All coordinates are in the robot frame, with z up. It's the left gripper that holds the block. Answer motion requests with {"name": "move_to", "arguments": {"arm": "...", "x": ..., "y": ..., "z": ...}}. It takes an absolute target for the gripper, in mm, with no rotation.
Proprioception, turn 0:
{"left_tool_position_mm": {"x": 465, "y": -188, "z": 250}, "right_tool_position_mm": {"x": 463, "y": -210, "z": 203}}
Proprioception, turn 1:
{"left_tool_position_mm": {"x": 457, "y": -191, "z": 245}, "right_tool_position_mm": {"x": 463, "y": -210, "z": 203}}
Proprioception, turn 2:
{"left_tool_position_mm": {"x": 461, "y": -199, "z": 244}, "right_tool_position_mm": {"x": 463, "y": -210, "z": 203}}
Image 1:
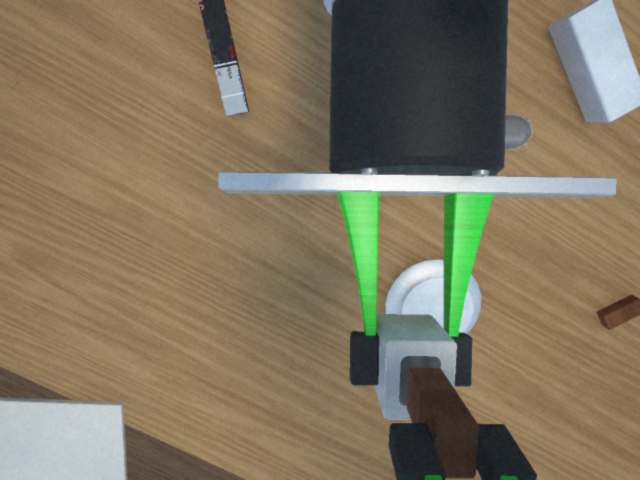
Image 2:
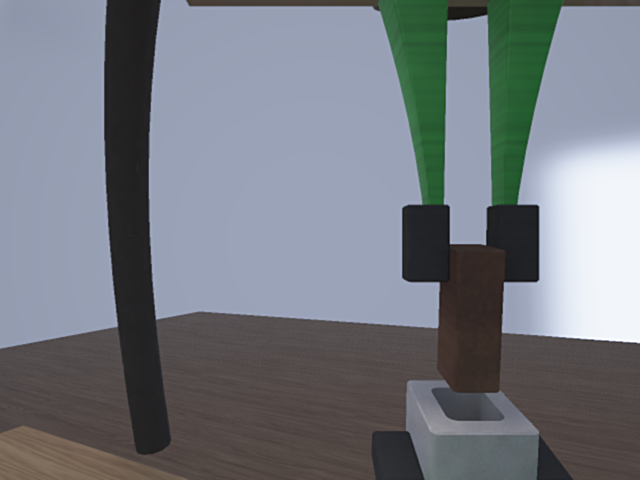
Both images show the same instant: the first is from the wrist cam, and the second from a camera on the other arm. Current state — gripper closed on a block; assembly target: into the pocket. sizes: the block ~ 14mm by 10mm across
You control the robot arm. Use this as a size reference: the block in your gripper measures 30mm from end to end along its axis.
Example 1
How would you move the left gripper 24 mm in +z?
{"name": "move_to", "arguments": {"arm": "left", "x": 461, "y": -199, "z": 268}}
